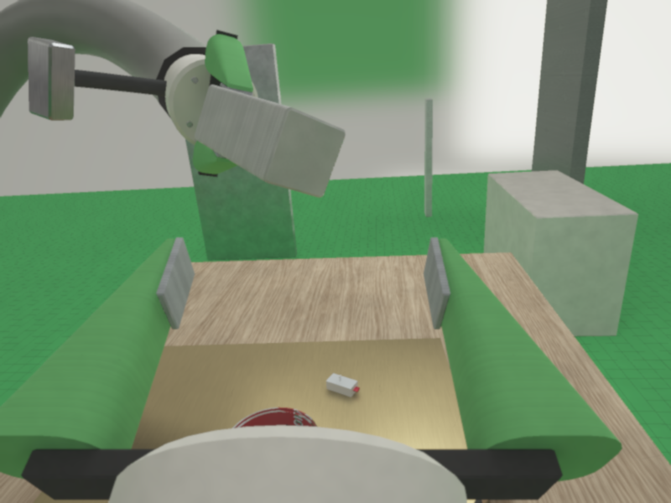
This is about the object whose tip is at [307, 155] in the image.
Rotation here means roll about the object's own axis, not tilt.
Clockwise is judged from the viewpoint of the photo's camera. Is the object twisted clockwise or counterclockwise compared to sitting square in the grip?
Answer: Clockwise

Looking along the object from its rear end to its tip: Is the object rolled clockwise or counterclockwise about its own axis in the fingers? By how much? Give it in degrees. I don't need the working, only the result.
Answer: Counterclockwise, 10.8°

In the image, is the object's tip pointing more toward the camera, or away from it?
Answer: Toward
